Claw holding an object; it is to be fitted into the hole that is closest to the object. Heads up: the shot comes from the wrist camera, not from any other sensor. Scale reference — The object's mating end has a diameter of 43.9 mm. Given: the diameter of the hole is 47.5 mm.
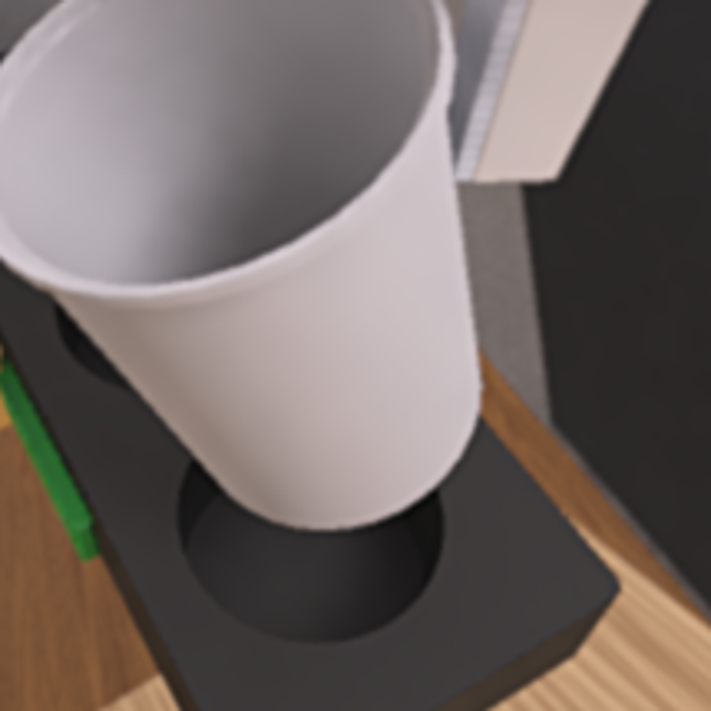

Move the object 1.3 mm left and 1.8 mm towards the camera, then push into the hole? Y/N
No. Swing the object's rear end 16° right and 6° away from the camera, pivoting on its leading end. Then make that move, and push it straight in.
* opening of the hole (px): [309, 510]
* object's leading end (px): [332, 391]
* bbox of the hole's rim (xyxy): [177, 399, 444, 642]
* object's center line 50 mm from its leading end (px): [234, 178]
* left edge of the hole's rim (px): [179, 491]
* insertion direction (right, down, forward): [0.02, 0.65, 0.76]
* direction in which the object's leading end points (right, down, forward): [0.31, 0.58, 0.75]
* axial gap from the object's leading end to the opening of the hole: 35.8 mm
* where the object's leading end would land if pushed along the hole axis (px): [318, 502]
